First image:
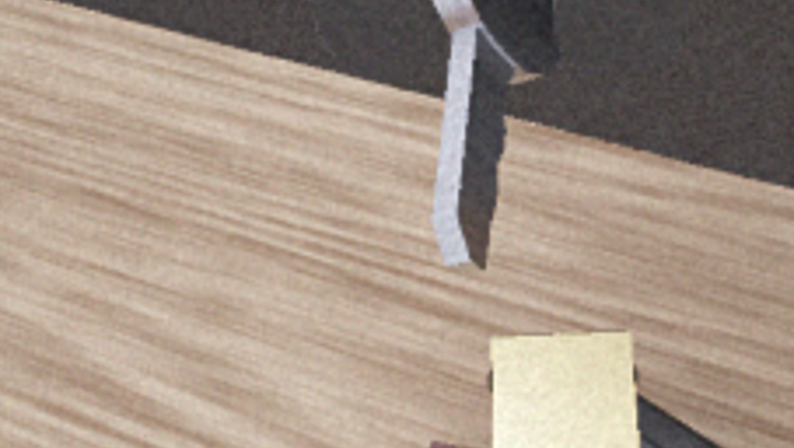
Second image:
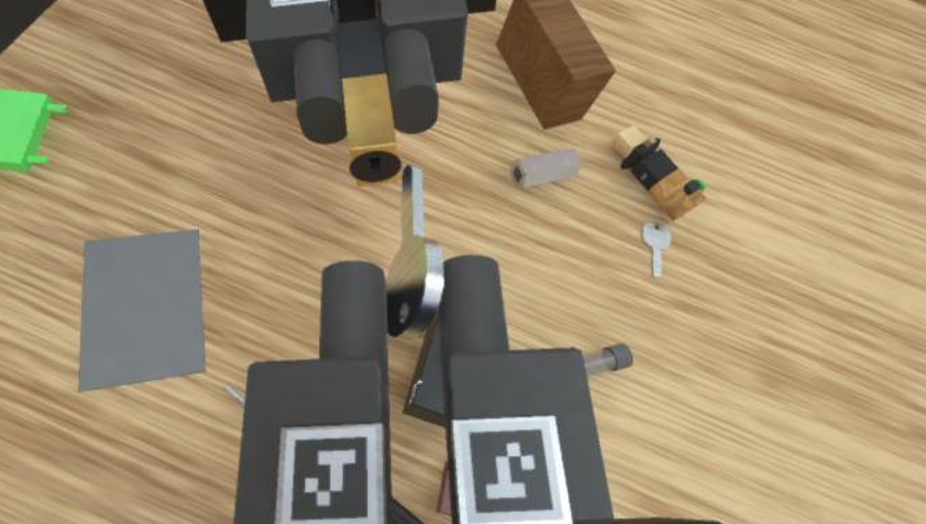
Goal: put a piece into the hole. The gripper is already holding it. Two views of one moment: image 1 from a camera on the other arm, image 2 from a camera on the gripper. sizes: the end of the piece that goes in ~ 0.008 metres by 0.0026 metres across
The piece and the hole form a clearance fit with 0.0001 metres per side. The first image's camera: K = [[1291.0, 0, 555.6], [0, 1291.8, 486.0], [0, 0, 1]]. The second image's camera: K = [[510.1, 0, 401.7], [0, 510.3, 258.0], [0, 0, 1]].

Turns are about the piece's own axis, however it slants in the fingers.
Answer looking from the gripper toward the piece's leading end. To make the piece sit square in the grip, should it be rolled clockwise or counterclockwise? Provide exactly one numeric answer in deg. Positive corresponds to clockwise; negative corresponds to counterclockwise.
-27
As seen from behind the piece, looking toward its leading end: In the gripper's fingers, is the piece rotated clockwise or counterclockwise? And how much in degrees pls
27 deg clockwise
